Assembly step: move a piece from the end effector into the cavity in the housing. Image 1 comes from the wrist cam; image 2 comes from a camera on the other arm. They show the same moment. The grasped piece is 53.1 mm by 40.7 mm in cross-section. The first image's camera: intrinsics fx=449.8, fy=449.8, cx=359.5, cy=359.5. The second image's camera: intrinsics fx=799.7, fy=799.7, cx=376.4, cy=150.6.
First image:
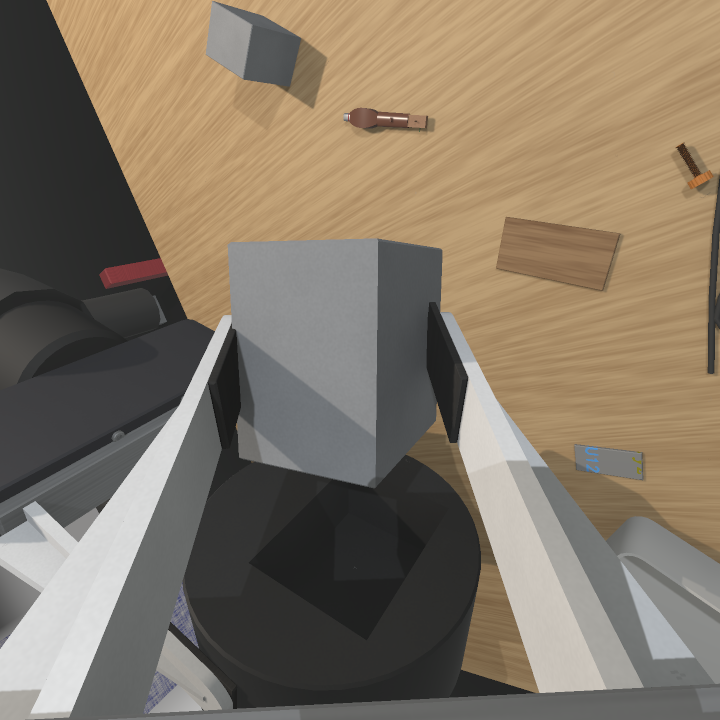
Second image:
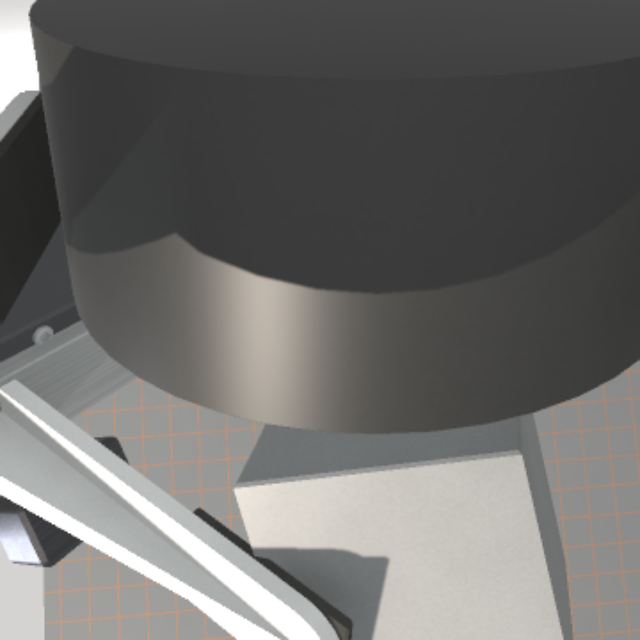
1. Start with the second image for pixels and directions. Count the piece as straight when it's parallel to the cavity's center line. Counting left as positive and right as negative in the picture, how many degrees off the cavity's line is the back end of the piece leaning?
-14°
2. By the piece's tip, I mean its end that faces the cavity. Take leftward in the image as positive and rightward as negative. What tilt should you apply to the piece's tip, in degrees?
-14°
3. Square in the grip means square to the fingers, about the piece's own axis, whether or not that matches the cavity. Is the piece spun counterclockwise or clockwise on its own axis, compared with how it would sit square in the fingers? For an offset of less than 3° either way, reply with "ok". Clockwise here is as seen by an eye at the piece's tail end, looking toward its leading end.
Clockwise
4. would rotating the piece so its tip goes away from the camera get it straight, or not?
no
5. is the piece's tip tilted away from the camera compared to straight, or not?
yes
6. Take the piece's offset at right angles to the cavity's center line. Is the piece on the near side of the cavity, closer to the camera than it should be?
Yes
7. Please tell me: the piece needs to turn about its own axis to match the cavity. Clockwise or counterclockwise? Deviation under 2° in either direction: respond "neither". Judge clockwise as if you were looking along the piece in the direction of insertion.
Clockwise
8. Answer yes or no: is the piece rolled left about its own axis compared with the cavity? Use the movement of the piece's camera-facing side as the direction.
Yes
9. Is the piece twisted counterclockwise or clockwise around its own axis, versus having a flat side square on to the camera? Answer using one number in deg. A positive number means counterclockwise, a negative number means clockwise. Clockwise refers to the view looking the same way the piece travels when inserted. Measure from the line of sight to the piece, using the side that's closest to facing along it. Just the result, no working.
+16
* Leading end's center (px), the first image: (348, 438)
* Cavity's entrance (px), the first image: (355, 533)
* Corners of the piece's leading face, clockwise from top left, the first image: (242, 459), (332, 407), (433, 422), (374, 488)
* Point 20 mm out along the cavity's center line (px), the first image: (355, 490)
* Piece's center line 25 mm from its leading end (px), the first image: (348, 359)
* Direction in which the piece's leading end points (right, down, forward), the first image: [0.00, 0.98, 0.20]
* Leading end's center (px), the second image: (387, 406)
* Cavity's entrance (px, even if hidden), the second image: (389, 220)
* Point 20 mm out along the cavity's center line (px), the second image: (389, 312)
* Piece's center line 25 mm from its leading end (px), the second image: (415, 513)
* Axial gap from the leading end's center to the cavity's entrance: 40 mm
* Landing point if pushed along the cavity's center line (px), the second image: (388, 226)
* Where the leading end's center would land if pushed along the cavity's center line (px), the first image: (348, 530)
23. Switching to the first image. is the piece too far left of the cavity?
yes
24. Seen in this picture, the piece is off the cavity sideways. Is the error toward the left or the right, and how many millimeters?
Toward the left, 2 mm
